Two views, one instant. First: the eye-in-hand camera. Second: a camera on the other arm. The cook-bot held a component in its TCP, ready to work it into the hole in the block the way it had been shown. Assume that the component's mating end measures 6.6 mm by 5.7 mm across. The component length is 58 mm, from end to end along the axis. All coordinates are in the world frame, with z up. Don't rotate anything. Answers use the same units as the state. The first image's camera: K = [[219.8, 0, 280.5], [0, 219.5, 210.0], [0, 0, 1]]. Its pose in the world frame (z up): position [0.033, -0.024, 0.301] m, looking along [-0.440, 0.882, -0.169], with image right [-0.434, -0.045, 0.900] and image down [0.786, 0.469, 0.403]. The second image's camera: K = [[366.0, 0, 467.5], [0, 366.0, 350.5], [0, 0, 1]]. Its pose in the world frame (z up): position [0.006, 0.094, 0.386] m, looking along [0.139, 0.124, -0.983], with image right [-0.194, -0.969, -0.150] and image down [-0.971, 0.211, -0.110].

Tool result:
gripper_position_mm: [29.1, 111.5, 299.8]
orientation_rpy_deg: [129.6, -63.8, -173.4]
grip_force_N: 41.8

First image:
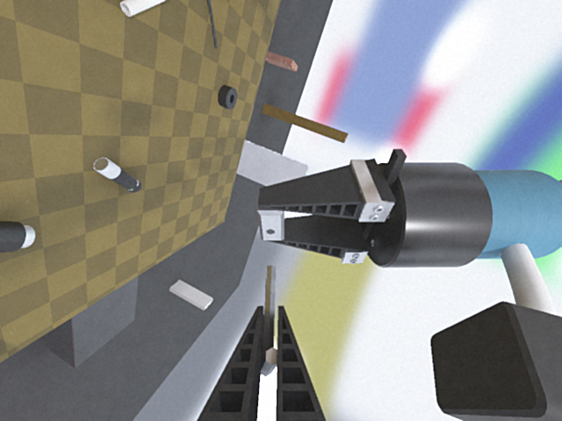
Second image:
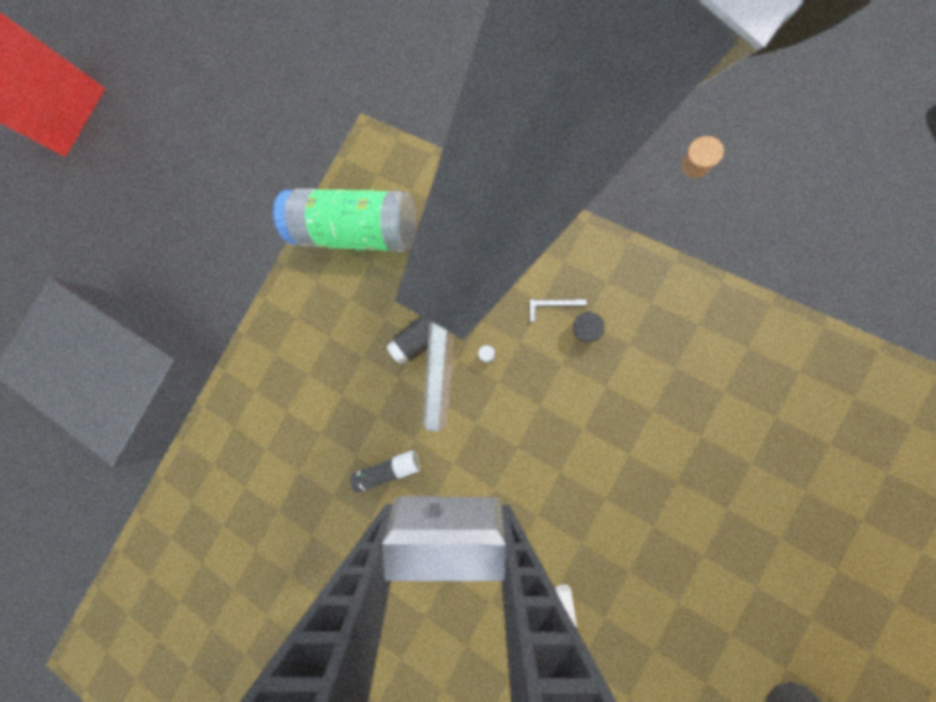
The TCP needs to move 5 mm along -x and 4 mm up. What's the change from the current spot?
[-5.0, 0.0, 4.0]
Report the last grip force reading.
41.8 N
